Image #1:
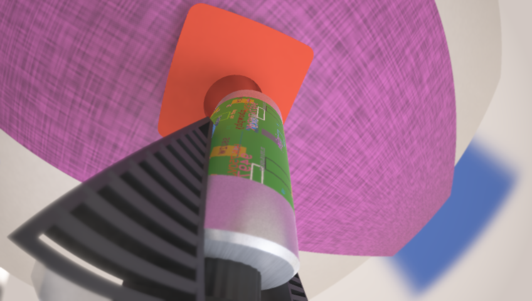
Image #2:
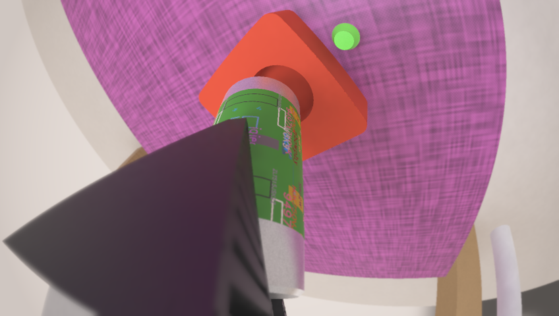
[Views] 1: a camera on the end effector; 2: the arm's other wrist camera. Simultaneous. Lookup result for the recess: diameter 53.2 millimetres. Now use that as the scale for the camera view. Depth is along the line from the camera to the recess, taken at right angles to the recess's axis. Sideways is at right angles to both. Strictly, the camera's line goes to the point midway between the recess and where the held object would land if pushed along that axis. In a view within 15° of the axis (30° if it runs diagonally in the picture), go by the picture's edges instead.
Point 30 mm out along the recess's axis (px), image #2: [265, 116]
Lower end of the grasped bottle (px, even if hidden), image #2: [261, 109]
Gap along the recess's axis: 30.0 mm

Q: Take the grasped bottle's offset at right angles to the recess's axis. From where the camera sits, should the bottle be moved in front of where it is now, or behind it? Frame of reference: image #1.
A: in front
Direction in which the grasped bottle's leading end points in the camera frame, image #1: [0.01, -0.57, 0.82]
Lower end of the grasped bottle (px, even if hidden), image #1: [247, 121]

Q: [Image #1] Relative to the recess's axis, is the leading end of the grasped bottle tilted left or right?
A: Right
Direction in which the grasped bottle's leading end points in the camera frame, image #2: [0.04, -0.75, 0.66]

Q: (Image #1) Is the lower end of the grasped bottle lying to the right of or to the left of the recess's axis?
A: Right

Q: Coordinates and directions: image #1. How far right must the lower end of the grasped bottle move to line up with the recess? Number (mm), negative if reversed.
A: -2.6
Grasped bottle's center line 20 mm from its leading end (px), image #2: [257, 128]
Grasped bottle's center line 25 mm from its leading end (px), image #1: [244, 139]
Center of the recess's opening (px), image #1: [234, 104]
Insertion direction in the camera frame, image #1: [-0.31, -0.52, 0.80]
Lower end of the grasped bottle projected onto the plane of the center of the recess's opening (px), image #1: [239, 108]
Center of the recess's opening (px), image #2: [280, 96]
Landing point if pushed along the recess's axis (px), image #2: [277, 90]
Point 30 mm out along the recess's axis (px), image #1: [241, 118]

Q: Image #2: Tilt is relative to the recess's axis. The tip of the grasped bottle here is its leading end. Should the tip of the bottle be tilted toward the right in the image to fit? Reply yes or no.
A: yes

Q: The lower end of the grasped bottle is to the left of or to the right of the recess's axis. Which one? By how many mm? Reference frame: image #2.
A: Left, 5.2 mm

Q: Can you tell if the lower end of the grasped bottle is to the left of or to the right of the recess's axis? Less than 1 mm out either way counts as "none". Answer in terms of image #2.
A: Left
